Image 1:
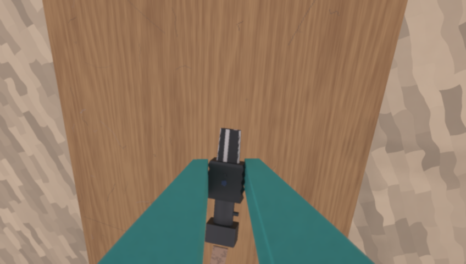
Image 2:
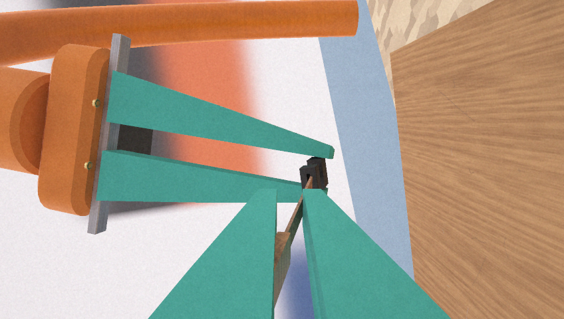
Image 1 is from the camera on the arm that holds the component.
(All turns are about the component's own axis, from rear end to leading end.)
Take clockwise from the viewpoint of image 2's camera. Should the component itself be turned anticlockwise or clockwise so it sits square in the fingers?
clockwise
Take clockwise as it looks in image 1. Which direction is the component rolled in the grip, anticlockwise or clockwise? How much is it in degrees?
16° clockwise
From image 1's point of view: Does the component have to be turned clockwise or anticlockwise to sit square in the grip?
anticlockwise
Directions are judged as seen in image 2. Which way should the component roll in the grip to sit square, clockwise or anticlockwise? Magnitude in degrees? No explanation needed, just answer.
16° clockwise
